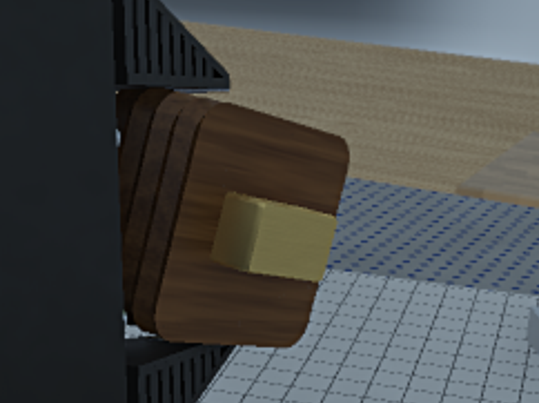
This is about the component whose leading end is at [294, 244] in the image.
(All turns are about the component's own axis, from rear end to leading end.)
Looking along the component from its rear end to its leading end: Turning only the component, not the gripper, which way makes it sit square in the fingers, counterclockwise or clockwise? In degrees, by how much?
11° clockwise
